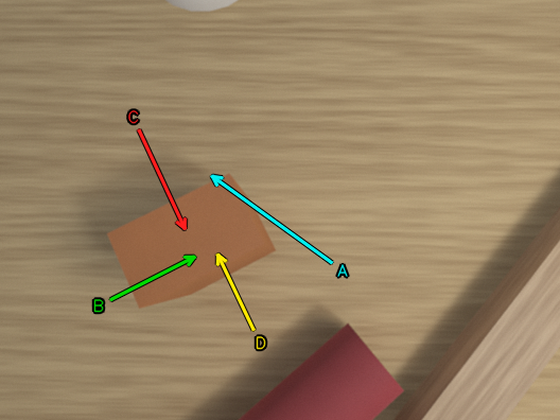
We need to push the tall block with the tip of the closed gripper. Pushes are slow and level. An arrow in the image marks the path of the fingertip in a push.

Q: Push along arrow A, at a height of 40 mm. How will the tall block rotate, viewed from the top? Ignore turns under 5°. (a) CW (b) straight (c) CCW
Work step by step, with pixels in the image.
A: The push goes from (331, 262) to (212, 176).
In the image, it goes mostly left.
The center of mass is at (207, 243). Projected to the push's height, it's at (202, 242).
The push's line passes above the center of mass.
Pushing left, above the center of mass, turns it counterclockwise.
Answer: c
